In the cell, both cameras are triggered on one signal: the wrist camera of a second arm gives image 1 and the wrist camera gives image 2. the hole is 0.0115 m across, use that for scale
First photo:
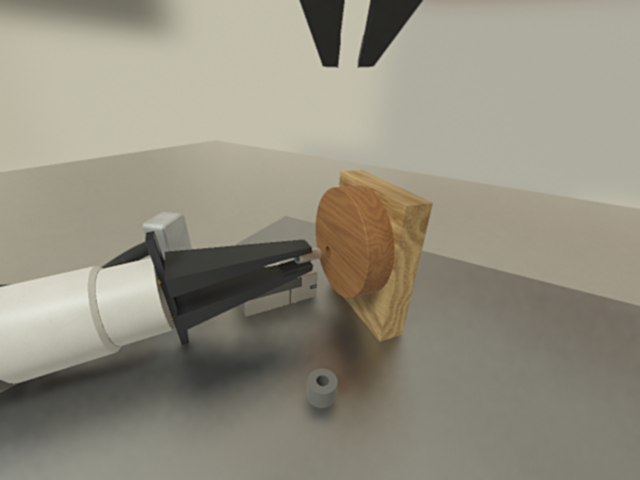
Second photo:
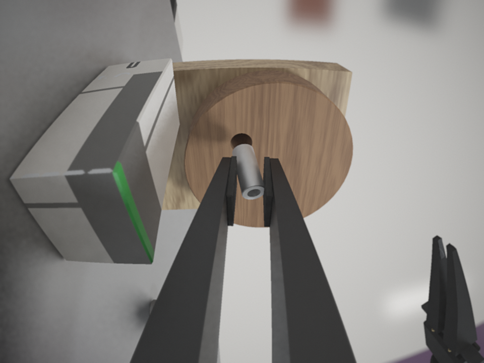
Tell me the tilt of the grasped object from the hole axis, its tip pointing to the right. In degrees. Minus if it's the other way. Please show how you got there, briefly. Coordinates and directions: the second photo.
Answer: Tip at [242, 151]
20 mm back along its center line: [251, 184]
If it were straight, that would be at [246, 175]
The difference has a component of 4.2 px to the right
At about 2.31 px/mm, that's 4.2 / 2.31 = 1.8 mm
Its tail end leans asin(1.8 / 20) = 5° that way, so its tip points to the left
So: -5

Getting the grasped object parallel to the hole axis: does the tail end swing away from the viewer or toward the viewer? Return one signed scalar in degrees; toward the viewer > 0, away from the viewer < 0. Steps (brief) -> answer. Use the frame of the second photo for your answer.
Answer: If it were straight, the grasped object would be seen about 31° from end-on
It's seen about 49° from end-on
Its tail end leans 49 - 31 = 18° away from the viewer, so its tip points toward the viewer
So: 18
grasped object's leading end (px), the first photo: [317, 253]
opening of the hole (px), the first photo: [328, 252]
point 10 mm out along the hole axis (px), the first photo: [318, 253]
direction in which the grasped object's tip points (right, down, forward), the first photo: [0.73, -0.13, 0.67]
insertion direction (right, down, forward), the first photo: [0.91, -0.13, 0.39]
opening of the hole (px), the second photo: [241, 143]
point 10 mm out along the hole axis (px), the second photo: [242, 152]
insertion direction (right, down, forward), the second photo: [-0.07, -0.60, 0.80]
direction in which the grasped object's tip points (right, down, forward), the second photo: [-0.20, -0.79, 0.58]
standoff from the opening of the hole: 10.4 mm
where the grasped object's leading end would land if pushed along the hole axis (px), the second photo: [241, 141]
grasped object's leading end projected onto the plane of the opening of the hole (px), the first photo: [327, 251]
